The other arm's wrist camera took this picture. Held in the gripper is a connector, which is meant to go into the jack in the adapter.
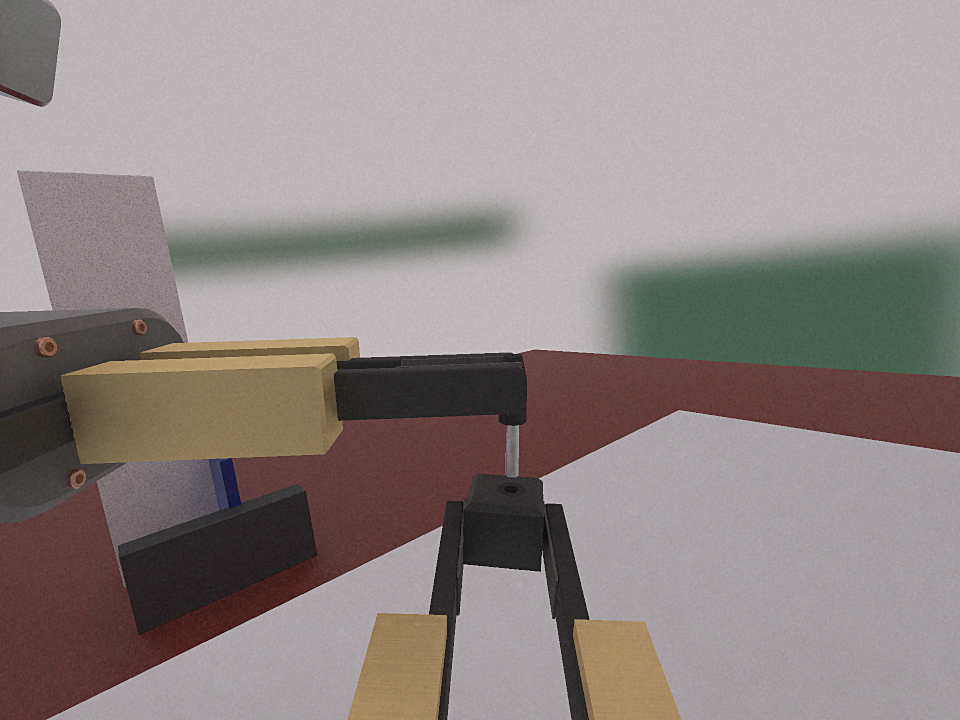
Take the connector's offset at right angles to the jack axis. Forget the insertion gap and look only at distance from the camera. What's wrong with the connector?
Too close to the camera.
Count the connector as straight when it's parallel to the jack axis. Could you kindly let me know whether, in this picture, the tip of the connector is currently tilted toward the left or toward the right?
The tip is tilted toward the right.
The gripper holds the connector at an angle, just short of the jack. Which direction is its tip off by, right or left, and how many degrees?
Right, 2 degrees
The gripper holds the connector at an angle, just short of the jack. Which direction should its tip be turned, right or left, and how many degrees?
Left, 2 degrees
